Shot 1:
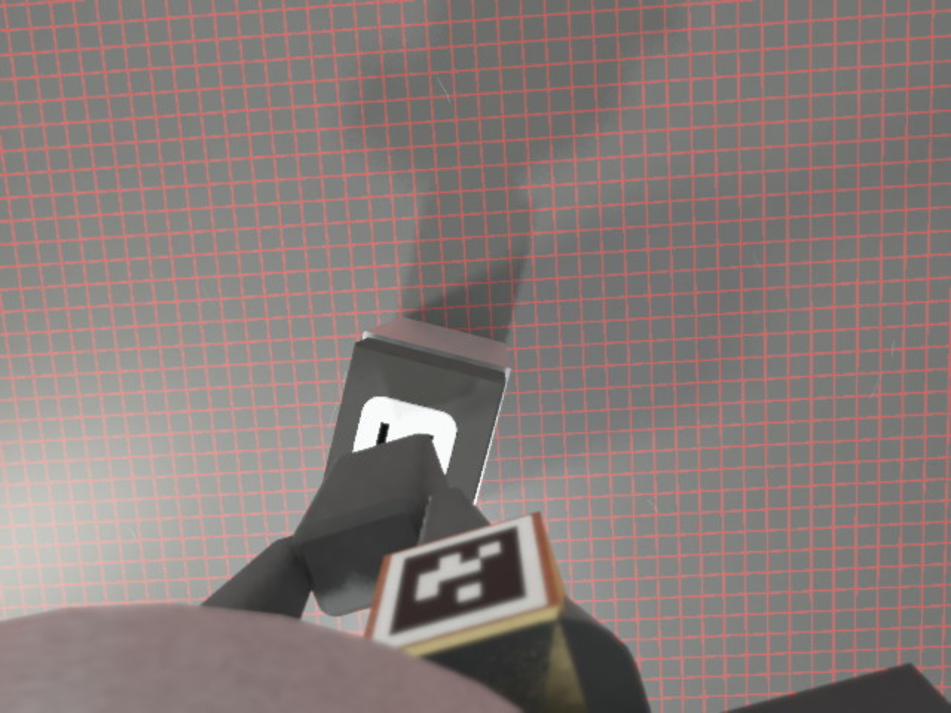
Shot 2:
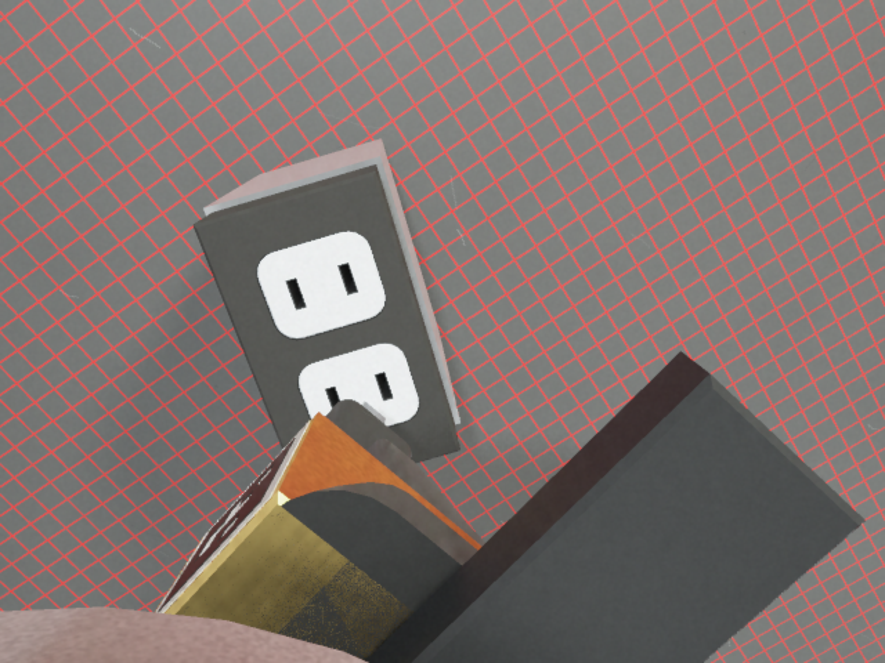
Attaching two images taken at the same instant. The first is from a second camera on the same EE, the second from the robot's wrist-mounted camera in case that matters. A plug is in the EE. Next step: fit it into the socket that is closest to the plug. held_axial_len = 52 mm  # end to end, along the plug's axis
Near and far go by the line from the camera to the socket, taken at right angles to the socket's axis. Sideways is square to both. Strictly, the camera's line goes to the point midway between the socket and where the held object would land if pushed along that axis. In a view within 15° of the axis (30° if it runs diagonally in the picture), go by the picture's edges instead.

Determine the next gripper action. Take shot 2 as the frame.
Tilt the plug's back end 5.0° right and 4.5° away from the camera, pivoting on its tip. Twist it 32.0° clockwise, as seen from its back end. Shift the plug 2.1 mm towards the camera. Then guide it straight in.
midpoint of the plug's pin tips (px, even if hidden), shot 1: [401, 451]
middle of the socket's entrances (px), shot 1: [404, 441]
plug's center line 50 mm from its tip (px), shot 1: [368, 557]
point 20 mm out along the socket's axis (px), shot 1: [393, 461]
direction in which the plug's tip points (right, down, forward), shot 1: [0.00, -0.23, 0.97]
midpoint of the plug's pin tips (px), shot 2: [354, 430]
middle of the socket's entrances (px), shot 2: [359, 393]
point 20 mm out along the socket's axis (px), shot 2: [356, 429]
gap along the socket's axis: 16.6 mm
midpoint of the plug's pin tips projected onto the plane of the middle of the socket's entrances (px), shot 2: [357, 401]
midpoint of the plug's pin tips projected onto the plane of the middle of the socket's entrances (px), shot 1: [409, 436]
